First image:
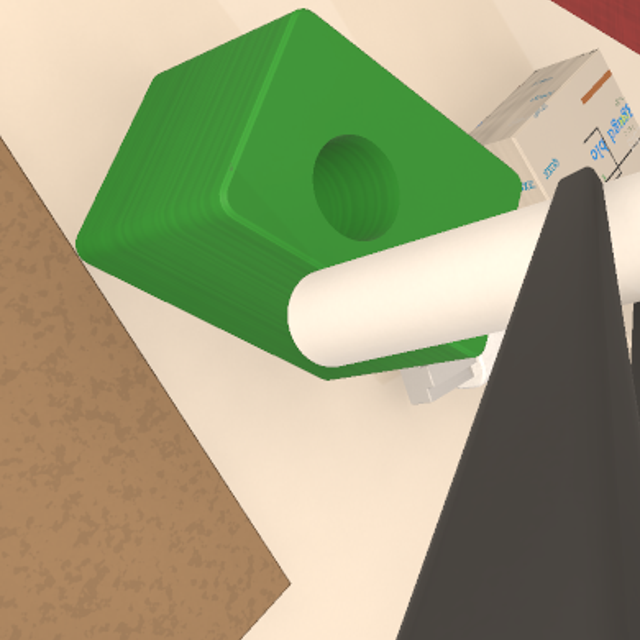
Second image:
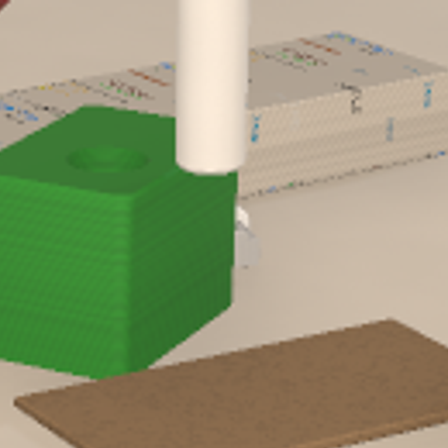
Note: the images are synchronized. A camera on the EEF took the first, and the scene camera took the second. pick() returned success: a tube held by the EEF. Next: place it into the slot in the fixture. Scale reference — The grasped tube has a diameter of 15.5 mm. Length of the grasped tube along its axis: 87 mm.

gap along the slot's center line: 2.9 mm
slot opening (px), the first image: (358, 187)
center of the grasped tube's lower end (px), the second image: (210, 163)
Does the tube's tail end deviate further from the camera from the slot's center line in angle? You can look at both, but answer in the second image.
no
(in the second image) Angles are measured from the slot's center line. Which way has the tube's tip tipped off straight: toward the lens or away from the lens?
Away from the lens, by 3°.
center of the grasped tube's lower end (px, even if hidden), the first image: (326, 318)
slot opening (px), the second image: (107, 159)
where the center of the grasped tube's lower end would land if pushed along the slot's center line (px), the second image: (209, 176)
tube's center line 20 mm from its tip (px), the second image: (211, 73)
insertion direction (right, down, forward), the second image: [-0.01, 0.85, 0.53]
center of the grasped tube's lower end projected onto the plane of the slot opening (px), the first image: (314, 321)
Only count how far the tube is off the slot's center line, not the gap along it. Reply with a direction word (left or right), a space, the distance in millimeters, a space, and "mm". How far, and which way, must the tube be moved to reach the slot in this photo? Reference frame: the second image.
left 23.0 mm
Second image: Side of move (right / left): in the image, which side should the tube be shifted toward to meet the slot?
Left
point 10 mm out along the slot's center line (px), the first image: (397, 175)
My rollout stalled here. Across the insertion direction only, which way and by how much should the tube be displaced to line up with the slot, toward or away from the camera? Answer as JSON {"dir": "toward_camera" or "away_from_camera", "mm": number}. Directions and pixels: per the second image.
{"dir": "away_from_camera", "mm": 10.7}
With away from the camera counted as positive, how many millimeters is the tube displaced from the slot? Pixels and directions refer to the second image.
-10.7 mm
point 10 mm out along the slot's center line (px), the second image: (108, 115)
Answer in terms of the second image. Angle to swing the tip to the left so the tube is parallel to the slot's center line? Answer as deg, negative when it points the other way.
1
